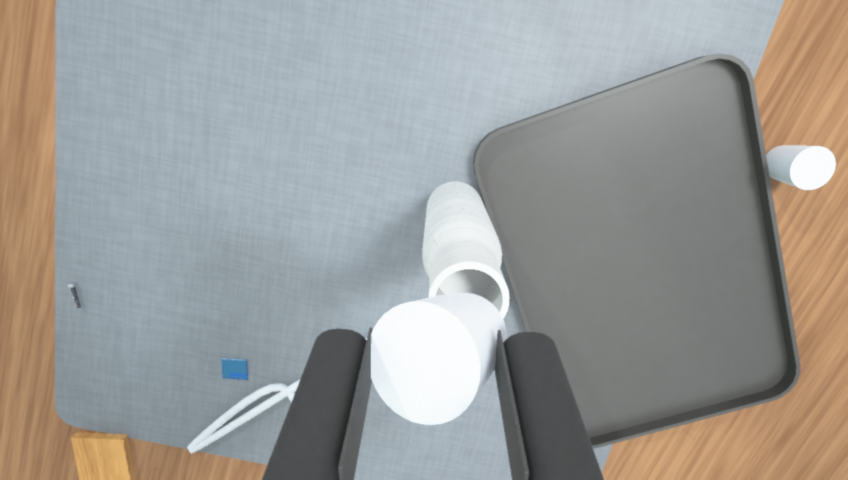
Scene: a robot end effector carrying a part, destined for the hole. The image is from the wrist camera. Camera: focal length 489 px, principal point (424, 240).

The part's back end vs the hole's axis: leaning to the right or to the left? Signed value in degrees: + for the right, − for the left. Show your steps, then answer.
Leading end at (467, 333)
20 mm back along its center line: (433, 354)
If it were straight, that would be at (473, 380)
The difference has a component of 35.5 px to the left
At about 5.1 px/mm, that's 35.5 / 5.1 = 7.0 mm
Its back end leans asin(7.0 / 20) = 20° that way, so its leading end points to the right
Answer: -20
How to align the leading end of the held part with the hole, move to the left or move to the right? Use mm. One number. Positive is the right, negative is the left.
1.7
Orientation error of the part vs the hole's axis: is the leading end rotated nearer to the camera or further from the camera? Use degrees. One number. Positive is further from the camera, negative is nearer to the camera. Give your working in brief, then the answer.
Leading end at (467, 333)
20 mm back along its center line: (433, 354)
If it were straight, that would be at (473, 380)
The difference has a component of 24.9 px nearer to the camera
At about 4.55 px/mm, that's 24.9 / 4.55 = 5.5 mm
Its back end leans asin(5.5 / 20) = 16° that way, so its leading end points further from the camera
Answer: 16
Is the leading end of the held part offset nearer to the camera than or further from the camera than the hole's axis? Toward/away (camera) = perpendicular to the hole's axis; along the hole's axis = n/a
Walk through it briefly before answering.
Leading end at (467, 333), hole at (468, 300)
Gap along the axis ≈ 46.5 mm
Pushed straight in, it lands at (458, 267)
Its miss has a component of 34.4 px nearer to the camera
Scale that way ≈ 2.85 px/mm
Offset = 34.4 / 2.85 = 12.1 mm
Answer: Nearer
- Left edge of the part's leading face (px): (430, 335)
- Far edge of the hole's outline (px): (473, 331)
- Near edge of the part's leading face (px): (465, 293)
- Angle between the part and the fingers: 31 degrees
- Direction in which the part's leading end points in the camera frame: [0.41, -0.04, 0.91]
